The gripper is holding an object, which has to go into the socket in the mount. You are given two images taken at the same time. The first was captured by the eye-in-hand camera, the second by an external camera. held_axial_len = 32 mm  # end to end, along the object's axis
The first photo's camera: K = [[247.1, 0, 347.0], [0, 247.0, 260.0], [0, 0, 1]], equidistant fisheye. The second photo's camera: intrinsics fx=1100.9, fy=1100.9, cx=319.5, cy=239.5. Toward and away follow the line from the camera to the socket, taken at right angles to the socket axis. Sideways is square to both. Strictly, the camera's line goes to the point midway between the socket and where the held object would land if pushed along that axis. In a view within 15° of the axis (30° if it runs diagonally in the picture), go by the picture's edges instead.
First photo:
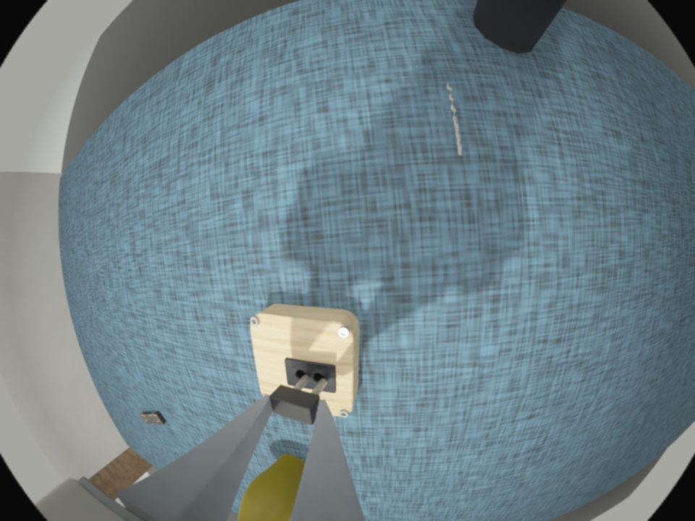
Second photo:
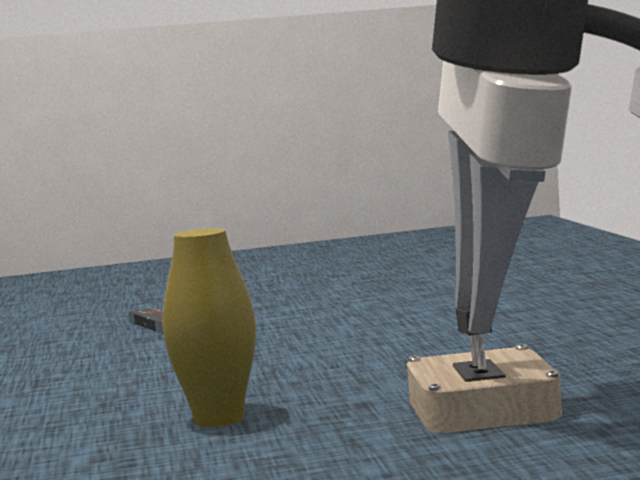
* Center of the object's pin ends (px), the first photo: (315, 379)
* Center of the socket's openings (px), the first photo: (309, 376)
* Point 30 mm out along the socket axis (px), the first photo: (291, 404)
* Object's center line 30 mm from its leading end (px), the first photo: (291, 409)
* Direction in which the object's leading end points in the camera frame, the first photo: [0.32, -0.16, 0.93]
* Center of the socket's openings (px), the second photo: (478, 368)
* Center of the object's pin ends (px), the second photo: (479, 366)
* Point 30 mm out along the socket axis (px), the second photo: (474, 315)
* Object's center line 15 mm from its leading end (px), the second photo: (476, 339)
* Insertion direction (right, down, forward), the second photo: [0.08, 0.98, 0.15]
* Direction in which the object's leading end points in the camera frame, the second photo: [0.14, 0.99, 0.03]
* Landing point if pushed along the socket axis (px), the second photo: (480, 370)
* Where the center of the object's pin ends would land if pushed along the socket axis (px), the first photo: (316, 378)
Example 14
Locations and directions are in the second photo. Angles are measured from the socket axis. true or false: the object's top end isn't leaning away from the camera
false
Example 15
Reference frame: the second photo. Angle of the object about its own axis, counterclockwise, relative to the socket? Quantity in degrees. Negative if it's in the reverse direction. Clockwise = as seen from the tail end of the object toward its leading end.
1
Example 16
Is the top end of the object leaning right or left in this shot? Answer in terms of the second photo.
Left.
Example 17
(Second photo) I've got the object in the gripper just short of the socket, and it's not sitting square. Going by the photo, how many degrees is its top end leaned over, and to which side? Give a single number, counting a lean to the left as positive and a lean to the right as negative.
4°
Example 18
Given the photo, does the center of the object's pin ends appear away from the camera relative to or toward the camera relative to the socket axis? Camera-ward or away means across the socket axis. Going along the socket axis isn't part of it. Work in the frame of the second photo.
Toward
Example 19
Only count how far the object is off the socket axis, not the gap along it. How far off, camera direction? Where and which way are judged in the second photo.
4.4 mm too close to the camera.
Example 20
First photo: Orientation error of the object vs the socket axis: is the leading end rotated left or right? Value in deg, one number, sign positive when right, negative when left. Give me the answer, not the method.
5
